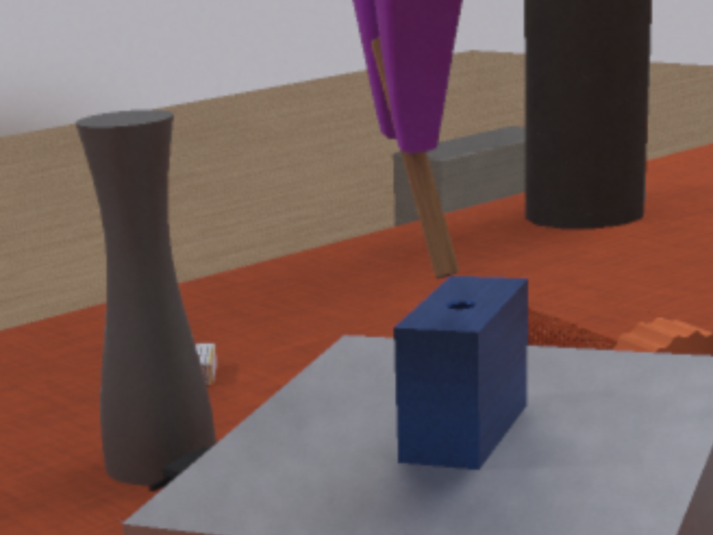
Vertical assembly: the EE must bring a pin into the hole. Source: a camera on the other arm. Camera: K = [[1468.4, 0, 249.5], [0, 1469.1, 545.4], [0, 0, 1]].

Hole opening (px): (460, 305)
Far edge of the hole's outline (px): (460, 301)
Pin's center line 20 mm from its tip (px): (420, 176)
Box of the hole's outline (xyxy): [447, 301, 473, 308]
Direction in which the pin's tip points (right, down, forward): [0.28, 0.96, 0.09]
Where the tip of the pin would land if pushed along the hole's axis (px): (448, 305)

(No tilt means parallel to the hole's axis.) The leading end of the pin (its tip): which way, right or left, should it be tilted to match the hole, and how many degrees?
Left, 14°

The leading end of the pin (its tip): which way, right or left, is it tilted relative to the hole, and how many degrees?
Right, 14°

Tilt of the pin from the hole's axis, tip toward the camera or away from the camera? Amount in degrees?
Toward, 18 deg

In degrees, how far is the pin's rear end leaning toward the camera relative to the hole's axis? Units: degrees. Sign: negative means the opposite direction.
-18
